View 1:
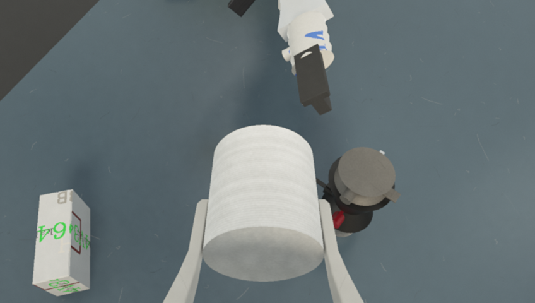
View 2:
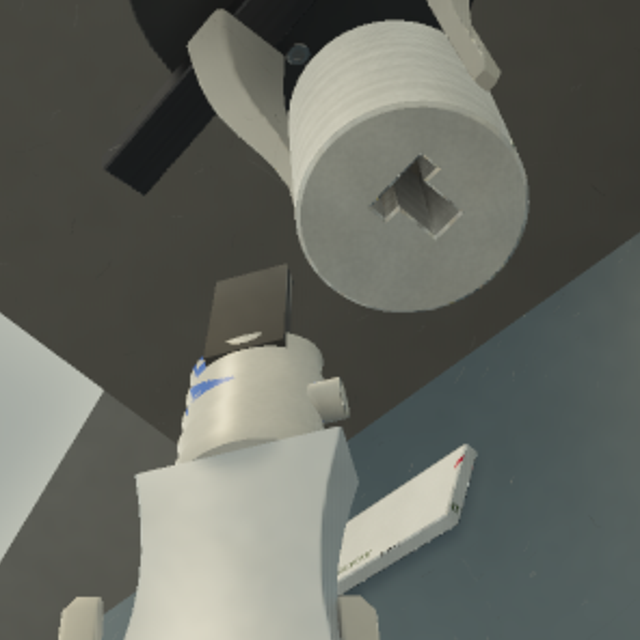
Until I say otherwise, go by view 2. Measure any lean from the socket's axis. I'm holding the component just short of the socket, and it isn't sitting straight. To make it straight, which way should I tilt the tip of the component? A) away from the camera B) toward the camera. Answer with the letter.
B
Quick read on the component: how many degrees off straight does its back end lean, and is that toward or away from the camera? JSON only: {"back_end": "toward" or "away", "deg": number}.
{"back_end": "toward", "deg": 6}
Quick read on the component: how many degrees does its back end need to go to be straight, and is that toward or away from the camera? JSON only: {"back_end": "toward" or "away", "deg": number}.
{"back_end": "away", "deg": 6}
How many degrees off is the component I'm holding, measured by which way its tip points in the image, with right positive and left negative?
2°
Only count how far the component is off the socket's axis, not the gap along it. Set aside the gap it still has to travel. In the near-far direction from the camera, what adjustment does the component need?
Move it nearer the camera.
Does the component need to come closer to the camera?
Yes.
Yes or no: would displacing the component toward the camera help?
Yes
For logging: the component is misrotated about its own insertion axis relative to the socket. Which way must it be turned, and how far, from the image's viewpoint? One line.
counterclockwise 33 degrees
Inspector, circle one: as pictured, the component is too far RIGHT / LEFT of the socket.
Left
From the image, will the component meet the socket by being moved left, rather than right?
No
